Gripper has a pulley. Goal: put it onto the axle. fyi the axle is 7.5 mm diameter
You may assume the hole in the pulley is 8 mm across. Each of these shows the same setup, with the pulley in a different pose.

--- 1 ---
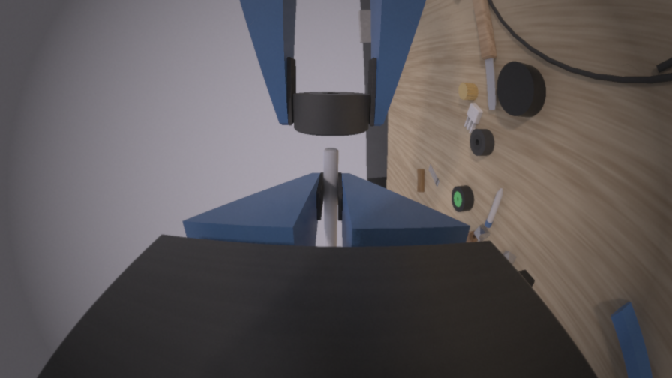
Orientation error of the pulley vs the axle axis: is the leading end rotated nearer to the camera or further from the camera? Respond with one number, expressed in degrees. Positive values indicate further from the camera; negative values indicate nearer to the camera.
0
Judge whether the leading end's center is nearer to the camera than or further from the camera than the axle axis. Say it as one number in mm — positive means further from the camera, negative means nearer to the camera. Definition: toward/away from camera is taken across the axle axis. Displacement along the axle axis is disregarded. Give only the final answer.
-2.8
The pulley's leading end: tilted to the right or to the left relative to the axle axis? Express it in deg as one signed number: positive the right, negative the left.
0
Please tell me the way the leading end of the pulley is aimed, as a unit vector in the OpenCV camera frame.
[-0.01, 0.90, 0.43]

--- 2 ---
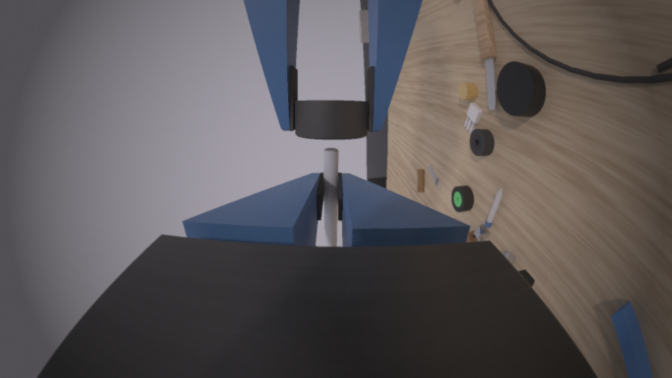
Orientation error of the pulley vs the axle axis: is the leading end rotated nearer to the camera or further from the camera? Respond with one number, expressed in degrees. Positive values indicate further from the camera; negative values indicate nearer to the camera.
-5
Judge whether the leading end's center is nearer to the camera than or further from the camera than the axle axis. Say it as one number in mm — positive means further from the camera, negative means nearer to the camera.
-0.1
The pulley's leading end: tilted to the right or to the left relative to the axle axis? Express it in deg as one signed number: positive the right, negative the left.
0
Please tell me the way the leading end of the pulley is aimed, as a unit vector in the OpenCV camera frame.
[-0.01, 0.94, 0.35]

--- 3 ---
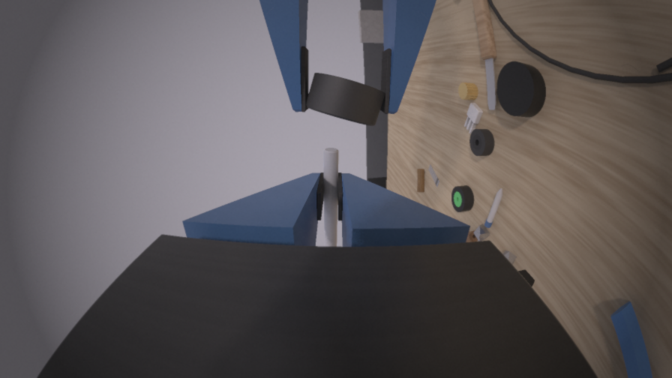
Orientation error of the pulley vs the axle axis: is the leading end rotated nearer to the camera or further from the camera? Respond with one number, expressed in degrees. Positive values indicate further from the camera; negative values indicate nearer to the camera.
-4
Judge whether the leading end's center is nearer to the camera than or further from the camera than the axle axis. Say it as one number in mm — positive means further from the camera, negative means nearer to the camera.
1.7
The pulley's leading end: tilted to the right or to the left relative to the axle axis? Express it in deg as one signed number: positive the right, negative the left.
-15
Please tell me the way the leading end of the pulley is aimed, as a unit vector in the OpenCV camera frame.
[-0.27, 0.89, 0.36]

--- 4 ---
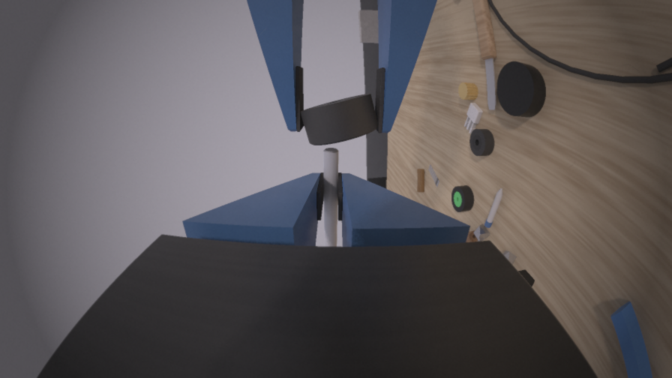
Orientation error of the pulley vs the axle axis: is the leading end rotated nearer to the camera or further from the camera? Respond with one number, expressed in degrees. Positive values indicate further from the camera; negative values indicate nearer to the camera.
-3
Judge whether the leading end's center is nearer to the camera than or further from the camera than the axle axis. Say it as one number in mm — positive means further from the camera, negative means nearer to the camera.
1.4
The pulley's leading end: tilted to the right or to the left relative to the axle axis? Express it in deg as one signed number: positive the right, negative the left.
15
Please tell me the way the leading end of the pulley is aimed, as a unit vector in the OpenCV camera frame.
[0.25, 0.89, 0.38]

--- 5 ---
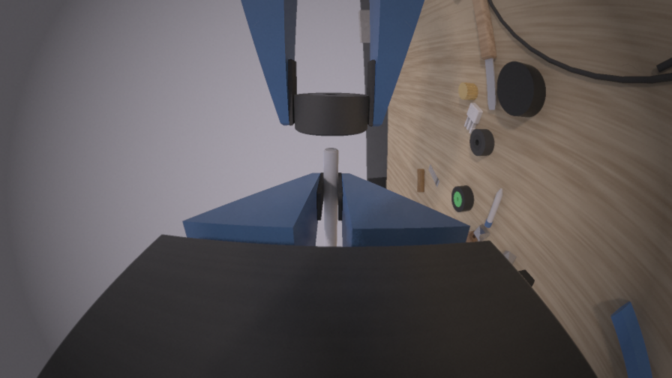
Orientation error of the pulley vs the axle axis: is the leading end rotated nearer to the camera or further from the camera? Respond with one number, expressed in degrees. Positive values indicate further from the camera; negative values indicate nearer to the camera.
0
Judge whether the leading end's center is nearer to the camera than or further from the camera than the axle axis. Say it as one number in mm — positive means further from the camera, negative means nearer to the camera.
0.0
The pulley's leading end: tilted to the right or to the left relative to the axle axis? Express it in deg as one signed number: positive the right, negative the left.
0
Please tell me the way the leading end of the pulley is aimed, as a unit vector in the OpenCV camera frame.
[-0.01, 0.90, 0.43]
